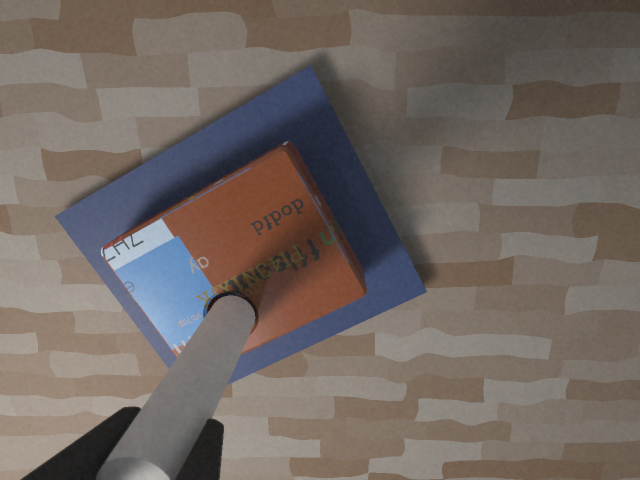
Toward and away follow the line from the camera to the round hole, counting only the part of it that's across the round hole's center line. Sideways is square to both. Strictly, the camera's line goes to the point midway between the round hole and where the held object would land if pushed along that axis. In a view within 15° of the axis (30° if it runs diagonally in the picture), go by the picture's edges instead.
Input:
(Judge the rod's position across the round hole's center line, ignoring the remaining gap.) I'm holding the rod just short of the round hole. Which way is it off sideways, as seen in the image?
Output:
Right.
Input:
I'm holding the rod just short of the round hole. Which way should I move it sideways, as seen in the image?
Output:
Left.
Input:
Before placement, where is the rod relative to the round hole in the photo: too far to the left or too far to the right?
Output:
It's too far to the right.
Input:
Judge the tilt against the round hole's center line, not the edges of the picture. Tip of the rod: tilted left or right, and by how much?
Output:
Right by 3°
